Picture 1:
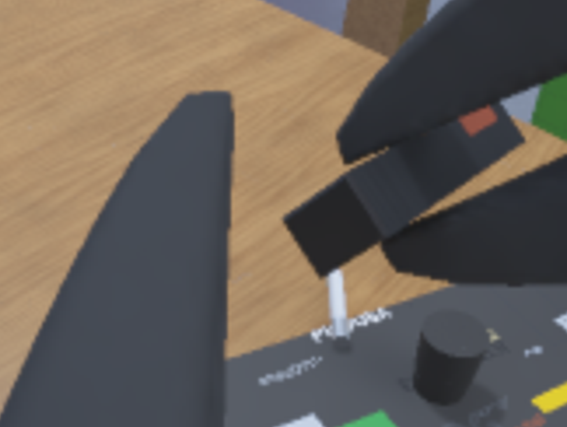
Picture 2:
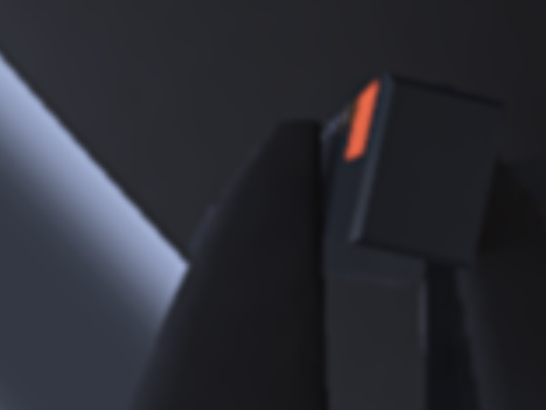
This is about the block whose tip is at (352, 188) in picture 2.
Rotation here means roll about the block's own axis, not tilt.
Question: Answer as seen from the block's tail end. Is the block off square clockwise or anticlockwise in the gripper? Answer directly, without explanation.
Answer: Clockwise
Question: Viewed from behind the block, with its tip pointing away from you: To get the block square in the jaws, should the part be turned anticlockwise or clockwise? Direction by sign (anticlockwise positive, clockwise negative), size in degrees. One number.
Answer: +12
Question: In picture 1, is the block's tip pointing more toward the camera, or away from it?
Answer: Toward
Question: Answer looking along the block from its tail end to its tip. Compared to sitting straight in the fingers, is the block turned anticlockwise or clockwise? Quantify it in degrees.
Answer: Clockwise, 12°
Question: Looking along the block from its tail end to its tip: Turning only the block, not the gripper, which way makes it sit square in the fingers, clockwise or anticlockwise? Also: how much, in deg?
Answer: Anticlockwise, 12°
